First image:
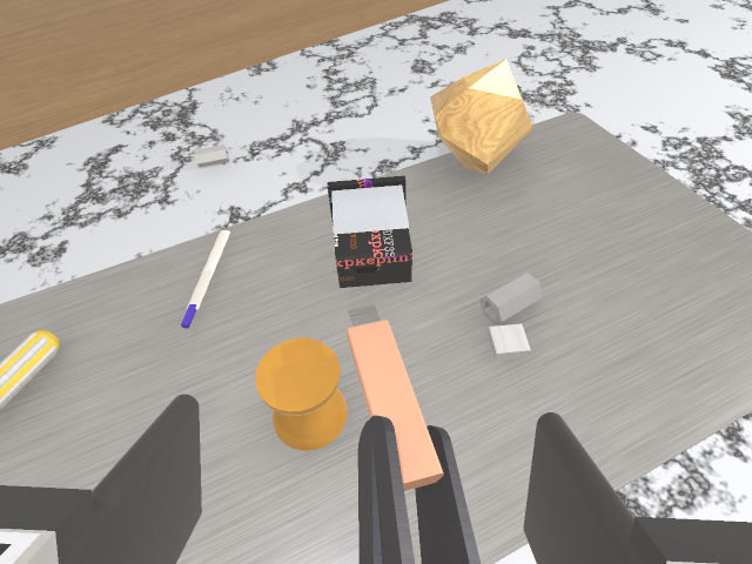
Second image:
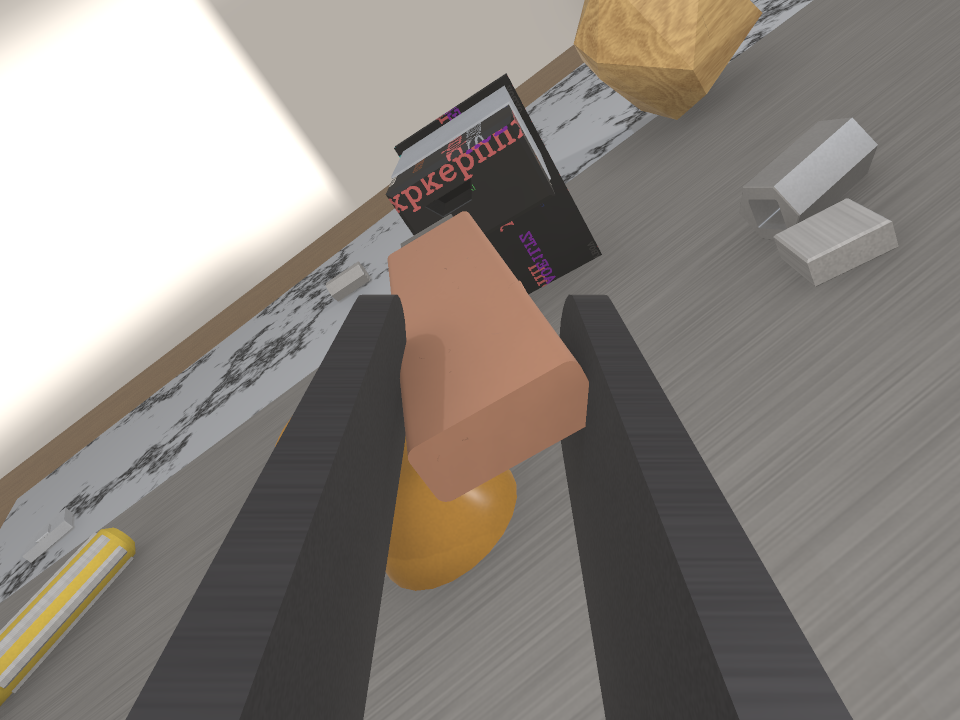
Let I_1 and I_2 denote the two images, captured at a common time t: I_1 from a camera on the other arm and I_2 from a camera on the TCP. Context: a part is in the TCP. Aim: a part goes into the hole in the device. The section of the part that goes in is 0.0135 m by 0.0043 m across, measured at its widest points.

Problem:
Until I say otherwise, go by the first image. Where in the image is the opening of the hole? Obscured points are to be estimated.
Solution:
(365, 270)

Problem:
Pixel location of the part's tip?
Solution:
(361, 309)

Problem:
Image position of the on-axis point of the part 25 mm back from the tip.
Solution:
(374, 351)

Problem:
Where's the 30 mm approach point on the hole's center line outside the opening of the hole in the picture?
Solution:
(369, 316)

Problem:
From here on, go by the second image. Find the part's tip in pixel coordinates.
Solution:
(430, 236)

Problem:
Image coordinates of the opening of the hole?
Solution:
(452, 200)

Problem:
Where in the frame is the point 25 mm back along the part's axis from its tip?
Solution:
(442, 266)

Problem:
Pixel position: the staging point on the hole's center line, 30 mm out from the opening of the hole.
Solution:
(447, 239)

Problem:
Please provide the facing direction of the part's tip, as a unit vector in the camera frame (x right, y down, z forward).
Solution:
[-0.16, -0.42, 0.89]

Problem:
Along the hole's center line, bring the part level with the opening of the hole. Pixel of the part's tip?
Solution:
(436, 202)

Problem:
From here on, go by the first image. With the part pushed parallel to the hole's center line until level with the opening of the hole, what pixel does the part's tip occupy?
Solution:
(358, 268)

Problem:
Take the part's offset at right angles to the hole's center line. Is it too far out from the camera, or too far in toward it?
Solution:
Too far in toward the camera, 1.7 mm.

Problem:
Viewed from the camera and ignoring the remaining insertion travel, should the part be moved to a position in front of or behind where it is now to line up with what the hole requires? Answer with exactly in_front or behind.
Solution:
behind

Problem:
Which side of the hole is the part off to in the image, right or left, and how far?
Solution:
Left, 3.9 mm

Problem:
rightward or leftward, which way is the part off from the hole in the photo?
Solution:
leftward

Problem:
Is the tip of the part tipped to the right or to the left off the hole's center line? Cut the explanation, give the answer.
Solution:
left

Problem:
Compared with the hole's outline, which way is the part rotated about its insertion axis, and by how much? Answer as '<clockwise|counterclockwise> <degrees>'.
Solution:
clockwise 3

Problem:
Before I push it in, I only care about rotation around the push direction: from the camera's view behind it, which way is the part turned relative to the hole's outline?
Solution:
Clockwise

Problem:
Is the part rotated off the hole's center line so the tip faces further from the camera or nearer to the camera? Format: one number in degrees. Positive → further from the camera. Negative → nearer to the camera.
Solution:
0

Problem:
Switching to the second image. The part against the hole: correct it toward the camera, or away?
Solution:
toward the camera

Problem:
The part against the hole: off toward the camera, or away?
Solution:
away
